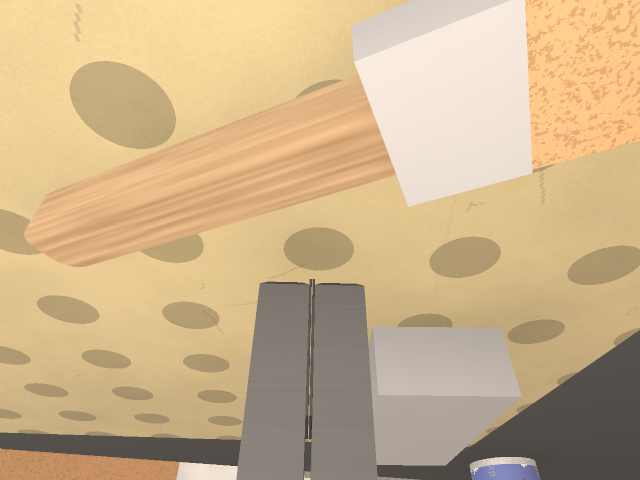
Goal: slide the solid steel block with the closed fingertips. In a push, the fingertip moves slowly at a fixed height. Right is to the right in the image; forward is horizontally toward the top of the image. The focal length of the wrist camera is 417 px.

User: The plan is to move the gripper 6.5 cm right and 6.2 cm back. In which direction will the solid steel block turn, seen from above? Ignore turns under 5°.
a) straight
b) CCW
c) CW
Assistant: c
